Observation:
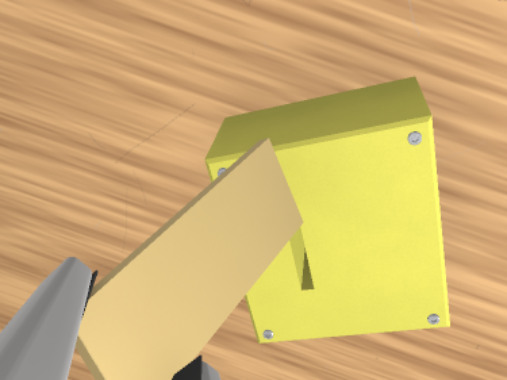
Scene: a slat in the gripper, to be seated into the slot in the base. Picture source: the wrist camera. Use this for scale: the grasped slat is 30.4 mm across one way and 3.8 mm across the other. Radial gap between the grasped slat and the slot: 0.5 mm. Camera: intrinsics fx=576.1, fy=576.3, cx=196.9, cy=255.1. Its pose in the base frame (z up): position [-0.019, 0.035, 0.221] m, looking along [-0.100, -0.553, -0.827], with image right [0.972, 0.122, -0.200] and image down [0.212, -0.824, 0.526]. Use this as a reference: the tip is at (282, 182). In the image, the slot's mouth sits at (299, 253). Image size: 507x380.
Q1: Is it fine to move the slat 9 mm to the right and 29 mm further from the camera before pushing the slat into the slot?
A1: No. Swing the slat's back end 19° to the right and 6° nearer to the camera, pivoting on its tip. Roll it 11° clockwise, as seen from its back end. Then make that move, and push it straight in.
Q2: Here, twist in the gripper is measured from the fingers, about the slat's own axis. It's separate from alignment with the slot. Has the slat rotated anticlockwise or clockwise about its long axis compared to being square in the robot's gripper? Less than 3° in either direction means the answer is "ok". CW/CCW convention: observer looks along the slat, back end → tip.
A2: Clockwise
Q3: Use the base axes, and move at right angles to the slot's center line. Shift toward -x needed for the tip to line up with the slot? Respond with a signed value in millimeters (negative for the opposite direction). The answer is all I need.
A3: -12
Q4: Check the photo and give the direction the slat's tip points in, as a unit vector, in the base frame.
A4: [0.32, 0.12, -0.94]
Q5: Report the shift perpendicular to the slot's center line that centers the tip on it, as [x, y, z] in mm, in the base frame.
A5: [11.7, -28.4, 0.0]
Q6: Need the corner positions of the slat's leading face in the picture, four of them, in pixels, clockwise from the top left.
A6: (259, 140), (269, 137), (303, 222), (294, 223)
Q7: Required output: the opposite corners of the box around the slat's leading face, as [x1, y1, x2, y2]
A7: [259, 137, 303, 223]
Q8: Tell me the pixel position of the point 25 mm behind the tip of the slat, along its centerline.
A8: (246, 219)
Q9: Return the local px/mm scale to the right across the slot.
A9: 2.9
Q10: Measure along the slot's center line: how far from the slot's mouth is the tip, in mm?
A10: 6 mm
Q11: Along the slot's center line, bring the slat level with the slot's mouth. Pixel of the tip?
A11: (283, 175)
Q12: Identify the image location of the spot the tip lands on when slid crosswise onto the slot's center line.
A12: (298, 262)
